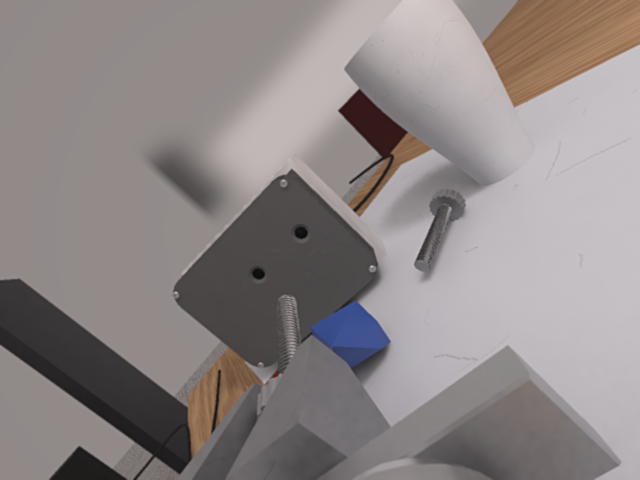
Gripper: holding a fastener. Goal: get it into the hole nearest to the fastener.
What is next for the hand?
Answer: Swing the fastener's rear end 10 degrees left and 3 degrees towards the camera, pivoting on its tip. Shift the fastener 1.7 mm left and 1.2 mm towards the camera. Then push it straight in.
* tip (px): [287, 302]
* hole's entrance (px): [300, 233]
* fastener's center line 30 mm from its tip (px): [290, 356]
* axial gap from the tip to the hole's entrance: 81.2 mm
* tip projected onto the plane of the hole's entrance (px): [303, 236]
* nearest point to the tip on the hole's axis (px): [283, 299]
